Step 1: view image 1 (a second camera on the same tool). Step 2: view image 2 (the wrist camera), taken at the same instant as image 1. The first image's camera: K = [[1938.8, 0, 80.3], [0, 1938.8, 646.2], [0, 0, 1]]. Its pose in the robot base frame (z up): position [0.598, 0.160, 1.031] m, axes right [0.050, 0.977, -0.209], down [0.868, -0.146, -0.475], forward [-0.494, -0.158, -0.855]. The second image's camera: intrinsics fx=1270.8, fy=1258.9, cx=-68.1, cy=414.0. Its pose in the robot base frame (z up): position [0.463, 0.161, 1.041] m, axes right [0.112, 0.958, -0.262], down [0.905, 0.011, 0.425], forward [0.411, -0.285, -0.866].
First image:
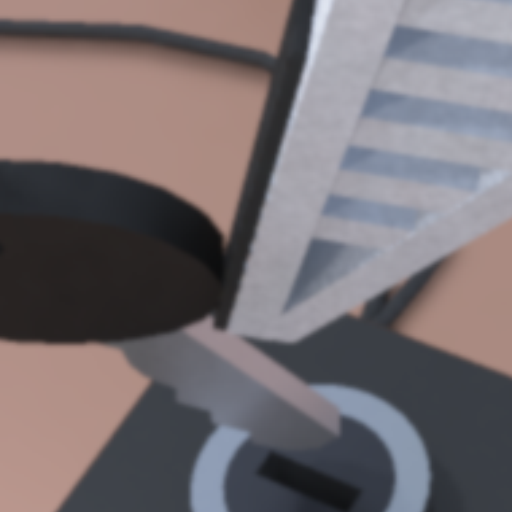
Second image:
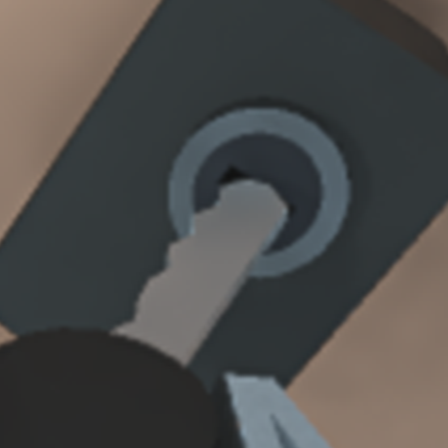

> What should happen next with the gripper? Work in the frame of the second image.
Swing the grasped part's back end 17° to the right and 18° nearer to the camera, pivoting on its leading end. Roll it 23° clockwise, as seen from its back end. Shift the grasped part 1.7 mm further from the camera. Then guide it straight in.
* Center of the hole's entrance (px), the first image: (308, 482)
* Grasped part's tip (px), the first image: (304, 436)
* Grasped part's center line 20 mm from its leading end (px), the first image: (198, 367)
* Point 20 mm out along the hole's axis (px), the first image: (280, 340)
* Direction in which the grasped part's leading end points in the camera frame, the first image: [0.50, 0.17, 0.85]
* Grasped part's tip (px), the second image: (257, 191)
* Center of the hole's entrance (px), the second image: (256, 195)
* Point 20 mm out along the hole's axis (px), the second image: (248, 247)
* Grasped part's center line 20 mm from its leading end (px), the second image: (185, 287)
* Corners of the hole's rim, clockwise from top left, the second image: (230, 164), (296, 208), (281, 226), (216, 182)
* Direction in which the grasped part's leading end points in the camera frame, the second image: [0.52, -0.61, 0.59]
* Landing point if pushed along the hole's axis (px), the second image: (259, 180)
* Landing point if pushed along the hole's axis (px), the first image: (310, 465)
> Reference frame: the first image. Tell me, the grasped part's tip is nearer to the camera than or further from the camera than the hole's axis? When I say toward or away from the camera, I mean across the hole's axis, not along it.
Further
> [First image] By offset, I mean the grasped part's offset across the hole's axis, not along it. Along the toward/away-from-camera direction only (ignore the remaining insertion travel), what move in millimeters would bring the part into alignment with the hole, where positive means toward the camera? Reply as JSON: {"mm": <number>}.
{"mm": 1.7}
